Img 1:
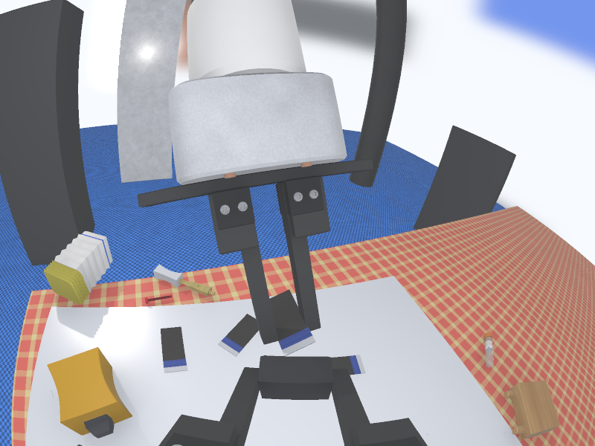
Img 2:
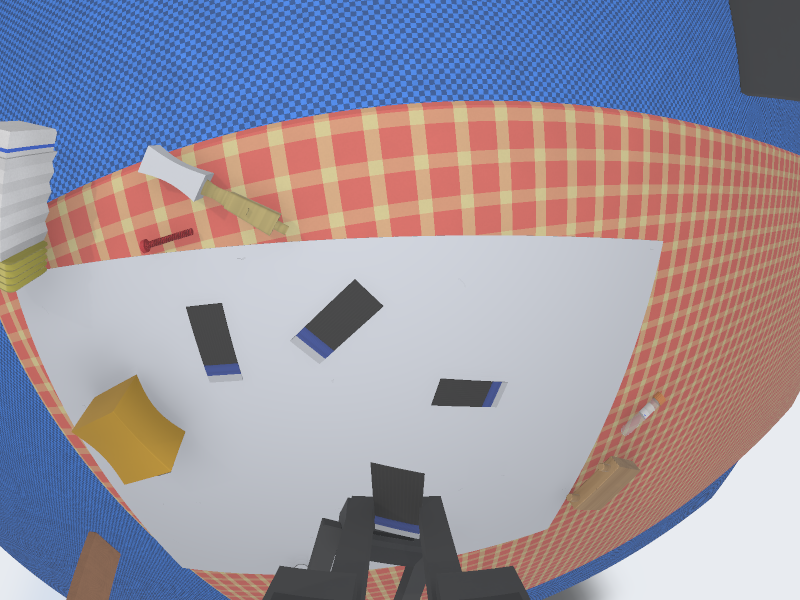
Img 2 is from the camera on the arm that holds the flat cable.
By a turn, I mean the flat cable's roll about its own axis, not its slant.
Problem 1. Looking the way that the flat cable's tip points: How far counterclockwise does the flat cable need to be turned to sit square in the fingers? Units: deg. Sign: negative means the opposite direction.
16
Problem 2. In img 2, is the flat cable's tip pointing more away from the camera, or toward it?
Away
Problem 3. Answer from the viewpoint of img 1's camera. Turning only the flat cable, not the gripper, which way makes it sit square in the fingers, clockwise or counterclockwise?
Clockwise
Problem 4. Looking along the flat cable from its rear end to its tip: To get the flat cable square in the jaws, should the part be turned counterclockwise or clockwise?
Counterclockwise
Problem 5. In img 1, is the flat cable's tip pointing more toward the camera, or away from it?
Toward
